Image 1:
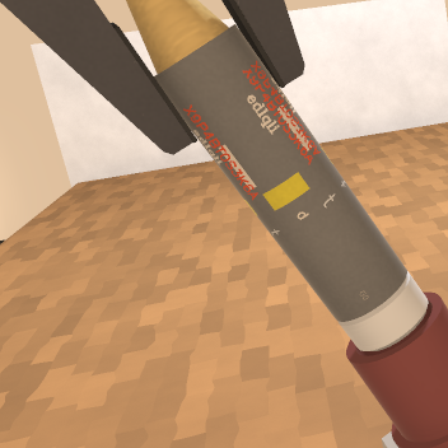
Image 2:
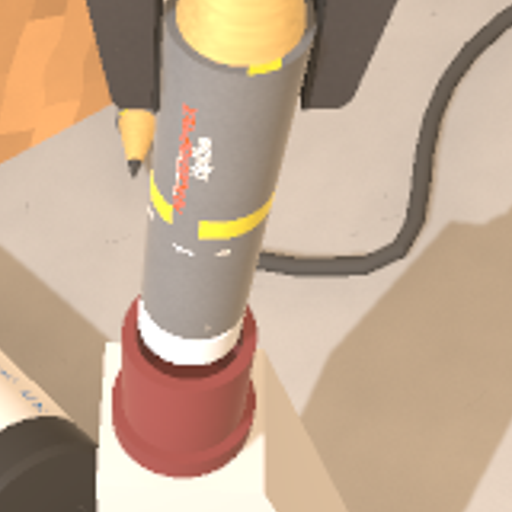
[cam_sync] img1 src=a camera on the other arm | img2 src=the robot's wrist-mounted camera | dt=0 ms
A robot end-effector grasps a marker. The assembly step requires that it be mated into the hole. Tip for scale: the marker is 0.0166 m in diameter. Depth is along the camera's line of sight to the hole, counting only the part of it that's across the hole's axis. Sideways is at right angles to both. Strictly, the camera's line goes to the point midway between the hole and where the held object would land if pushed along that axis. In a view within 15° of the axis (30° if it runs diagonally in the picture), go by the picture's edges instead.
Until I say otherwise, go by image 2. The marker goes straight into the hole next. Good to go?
No. Tilt the marker's rear end 2° to the left, pivoting on its leading end. Move the marker 1 mm nearer to the camera. Then slide it straight in.
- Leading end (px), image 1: (394, 326)
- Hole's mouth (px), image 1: (393, 326)
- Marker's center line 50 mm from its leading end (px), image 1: (237, 111)
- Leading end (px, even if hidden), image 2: (189, 323)
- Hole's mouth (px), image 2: (189, 332)
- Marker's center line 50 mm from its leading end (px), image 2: (227, 96)
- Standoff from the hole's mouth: 0 mm
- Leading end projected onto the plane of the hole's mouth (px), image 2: (189, 325)
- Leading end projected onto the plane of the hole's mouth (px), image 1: (396, 328)
